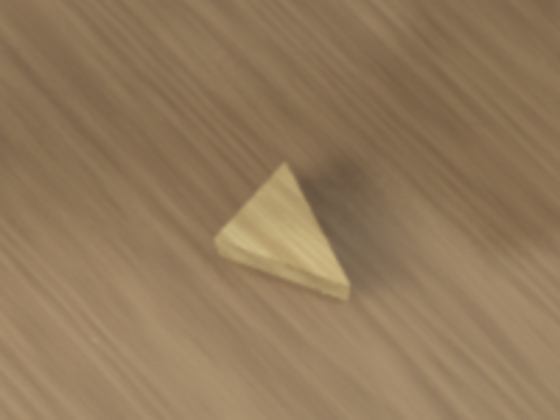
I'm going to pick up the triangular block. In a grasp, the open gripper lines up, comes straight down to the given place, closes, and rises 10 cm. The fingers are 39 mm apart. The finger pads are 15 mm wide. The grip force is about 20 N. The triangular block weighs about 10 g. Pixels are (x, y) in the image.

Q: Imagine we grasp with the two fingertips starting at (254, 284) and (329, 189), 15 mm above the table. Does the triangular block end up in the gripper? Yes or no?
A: Yes
